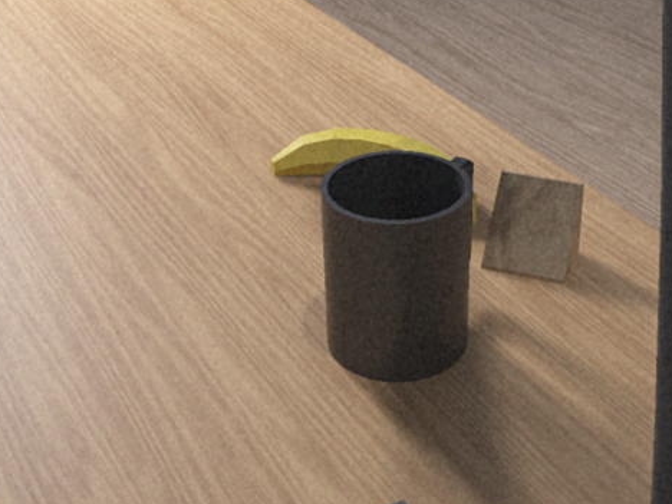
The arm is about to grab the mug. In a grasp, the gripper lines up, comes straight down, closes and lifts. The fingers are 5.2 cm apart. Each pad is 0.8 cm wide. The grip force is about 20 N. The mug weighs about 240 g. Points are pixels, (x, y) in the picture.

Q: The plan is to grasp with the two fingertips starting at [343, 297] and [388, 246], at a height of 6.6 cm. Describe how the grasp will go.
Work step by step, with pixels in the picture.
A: Way in: clear.
The fingers overlap it by 3.3 cm from their tips.
Width at the pads: 0.2 cm
Once gripped, the pads press on it head-on.
Weight: about 240 g
Center of mass: [403, 269], 4.4 cm horizontally from the middle of where it's gripped
The pads can hold that.
Answer: It's held firmly, and lifts cleanly.
